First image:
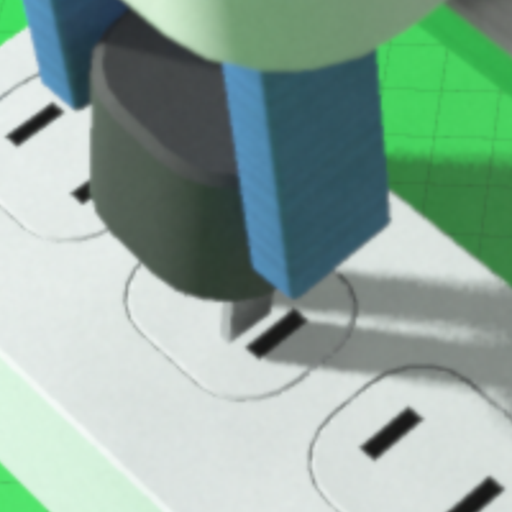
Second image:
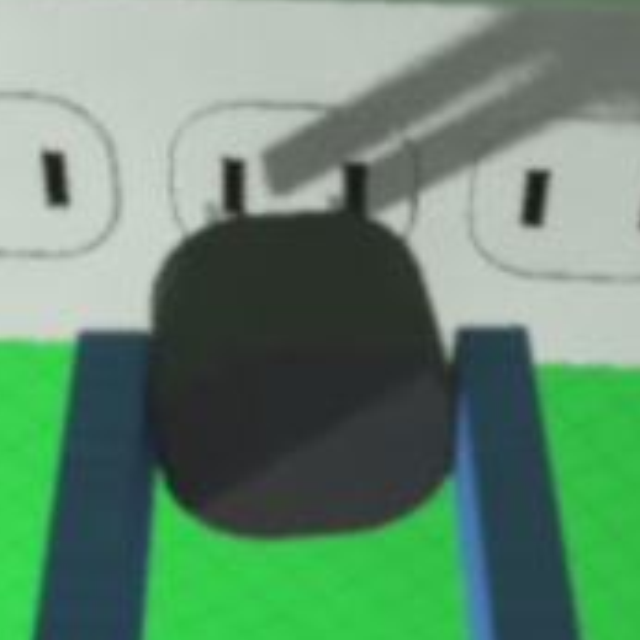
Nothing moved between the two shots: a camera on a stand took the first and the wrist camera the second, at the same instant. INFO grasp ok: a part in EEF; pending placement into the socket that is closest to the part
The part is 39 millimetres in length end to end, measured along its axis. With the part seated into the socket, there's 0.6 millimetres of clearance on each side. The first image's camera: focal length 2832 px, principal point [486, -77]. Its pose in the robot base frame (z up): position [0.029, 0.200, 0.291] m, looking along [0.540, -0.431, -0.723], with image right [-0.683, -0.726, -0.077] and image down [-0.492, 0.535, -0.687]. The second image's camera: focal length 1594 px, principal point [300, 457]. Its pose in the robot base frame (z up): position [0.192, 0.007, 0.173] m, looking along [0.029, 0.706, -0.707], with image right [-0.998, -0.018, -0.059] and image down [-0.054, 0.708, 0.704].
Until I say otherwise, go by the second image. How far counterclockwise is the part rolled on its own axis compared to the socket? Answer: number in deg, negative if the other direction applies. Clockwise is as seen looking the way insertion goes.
1
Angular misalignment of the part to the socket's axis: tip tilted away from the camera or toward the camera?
Away
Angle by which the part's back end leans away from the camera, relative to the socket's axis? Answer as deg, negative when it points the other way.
-7
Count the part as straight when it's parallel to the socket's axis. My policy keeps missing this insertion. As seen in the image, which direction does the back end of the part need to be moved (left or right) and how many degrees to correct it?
Left, 8 degrees
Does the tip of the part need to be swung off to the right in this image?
Yes.
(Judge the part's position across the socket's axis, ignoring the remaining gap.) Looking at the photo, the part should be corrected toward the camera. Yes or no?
Yes
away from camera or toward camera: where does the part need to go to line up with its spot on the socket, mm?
toward camera, 2.7 mm
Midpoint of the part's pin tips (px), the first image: [207, 290]
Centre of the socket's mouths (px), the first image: [239, 301]
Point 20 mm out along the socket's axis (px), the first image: [213, 191]
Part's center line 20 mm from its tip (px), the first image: [215, 184]
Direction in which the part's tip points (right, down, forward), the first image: [-0.11, 0.66, 0.74]
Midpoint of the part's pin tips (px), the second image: [272, 222]
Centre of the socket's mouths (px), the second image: [294, 189]
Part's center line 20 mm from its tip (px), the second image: [290, 327]
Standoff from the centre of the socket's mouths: 2.8 mm
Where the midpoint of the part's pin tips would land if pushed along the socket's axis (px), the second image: [274, 207]
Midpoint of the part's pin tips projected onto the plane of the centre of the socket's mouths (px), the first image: [211, 304]
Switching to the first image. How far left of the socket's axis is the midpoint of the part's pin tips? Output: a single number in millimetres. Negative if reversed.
3.2
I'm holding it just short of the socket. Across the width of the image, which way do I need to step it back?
To the right.
